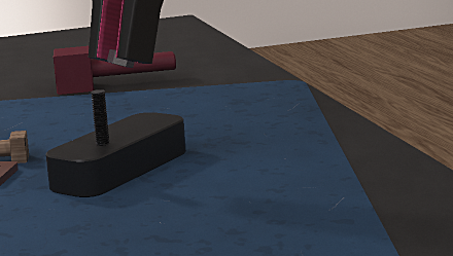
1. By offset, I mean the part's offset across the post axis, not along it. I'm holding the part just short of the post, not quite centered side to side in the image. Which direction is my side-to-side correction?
Leftward.
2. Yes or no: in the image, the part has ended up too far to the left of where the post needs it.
No
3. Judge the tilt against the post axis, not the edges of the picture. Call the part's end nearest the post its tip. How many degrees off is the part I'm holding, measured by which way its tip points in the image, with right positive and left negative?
-20°
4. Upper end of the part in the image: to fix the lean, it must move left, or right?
left
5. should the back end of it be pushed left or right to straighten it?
left
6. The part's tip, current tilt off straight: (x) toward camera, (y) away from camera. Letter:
x
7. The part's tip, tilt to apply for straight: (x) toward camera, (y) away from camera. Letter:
y
